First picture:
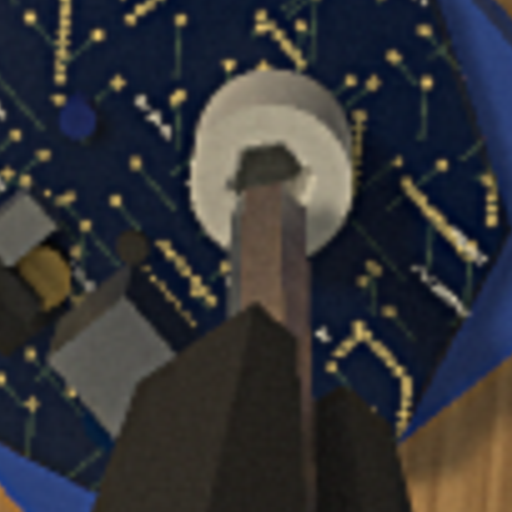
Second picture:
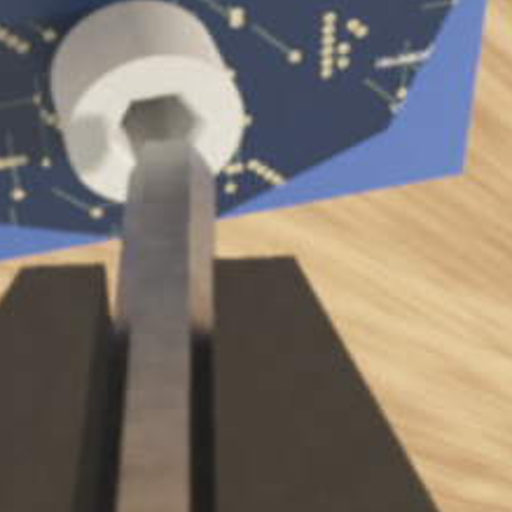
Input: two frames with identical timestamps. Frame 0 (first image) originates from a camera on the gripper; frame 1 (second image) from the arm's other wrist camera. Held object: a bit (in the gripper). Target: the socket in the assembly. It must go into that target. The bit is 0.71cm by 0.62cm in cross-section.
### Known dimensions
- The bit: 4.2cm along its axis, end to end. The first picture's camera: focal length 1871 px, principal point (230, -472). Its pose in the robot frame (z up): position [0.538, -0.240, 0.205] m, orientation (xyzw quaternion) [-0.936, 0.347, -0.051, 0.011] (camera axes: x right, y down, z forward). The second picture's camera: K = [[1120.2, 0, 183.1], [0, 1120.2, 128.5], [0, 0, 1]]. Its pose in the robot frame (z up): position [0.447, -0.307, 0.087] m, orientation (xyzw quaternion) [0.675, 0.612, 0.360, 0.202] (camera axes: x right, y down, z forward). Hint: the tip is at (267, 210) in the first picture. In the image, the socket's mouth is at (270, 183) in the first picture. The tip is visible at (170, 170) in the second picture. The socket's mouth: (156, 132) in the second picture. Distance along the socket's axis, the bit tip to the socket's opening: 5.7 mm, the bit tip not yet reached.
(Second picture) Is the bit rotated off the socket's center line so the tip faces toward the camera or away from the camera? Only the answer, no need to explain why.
away

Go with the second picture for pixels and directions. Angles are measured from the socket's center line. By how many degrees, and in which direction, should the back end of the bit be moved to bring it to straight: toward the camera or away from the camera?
12°, away from the camera
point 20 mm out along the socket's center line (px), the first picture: (262, 281)
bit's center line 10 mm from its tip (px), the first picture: (268, 287)
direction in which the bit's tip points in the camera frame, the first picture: [0.01, -0.34, 0.94]
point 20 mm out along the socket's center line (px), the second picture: (215, 290)
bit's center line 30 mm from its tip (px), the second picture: (161, 425)
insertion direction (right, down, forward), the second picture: [-0.24, -0.57, 0.78]
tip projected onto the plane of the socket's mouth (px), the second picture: (156, 131)
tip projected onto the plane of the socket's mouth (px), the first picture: (269, 184)

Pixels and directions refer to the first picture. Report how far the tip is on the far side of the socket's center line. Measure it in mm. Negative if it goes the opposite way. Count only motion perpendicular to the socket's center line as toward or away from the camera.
0
